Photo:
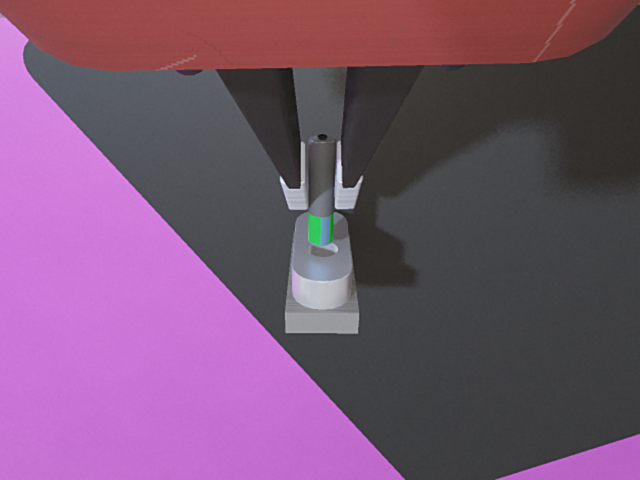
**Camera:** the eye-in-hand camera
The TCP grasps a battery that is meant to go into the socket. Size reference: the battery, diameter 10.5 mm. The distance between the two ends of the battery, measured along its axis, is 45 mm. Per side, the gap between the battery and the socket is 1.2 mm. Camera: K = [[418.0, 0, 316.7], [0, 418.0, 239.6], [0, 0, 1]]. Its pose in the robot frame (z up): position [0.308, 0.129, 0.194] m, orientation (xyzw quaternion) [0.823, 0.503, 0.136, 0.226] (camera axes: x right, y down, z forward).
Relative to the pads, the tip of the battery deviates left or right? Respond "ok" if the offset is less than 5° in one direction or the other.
ok
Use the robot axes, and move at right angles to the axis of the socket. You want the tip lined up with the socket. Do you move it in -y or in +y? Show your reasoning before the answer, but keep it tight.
Move right ≈ 1.1 mm, along [0.46, 0.89, 0.01]
Move away from the camera ≈ 0.2 mm, along [0.01, 0.01, -1.00]
y: 1.1 × 0.89 + 0.2 × 0.01 = 1.0 mm
Answer: +y
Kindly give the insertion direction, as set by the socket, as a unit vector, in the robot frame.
[0.89, -0.46, 0.00]
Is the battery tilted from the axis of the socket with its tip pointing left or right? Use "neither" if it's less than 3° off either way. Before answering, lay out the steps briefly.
Tip at (320, 240)
30 mm back along its center line: (321, 174)
If it were straight, that would be at (321, 174)
The difference has a component of 0.5 px right
At about 2.56 px/mm, that's 0.5 / 2.56 = 0.2 mm
Its back end leans asin(0.2 / 30) = 0° that way
Answer: neither
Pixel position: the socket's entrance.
(322, 248)
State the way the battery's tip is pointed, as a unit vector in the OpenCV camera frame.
[-0.01, 0.86, 0.51]
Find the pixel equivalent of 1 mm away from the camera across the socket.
1.2
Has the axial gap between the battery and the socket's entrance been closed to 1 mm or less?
no
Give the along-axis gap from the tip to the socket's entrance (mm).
4.4
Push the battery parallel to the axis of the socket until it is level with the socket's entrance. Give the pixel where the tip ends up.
(320, 249)
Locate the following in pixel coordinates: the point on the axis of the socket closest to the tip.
(322, 240)
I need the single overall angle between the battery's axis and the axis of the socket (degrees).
0
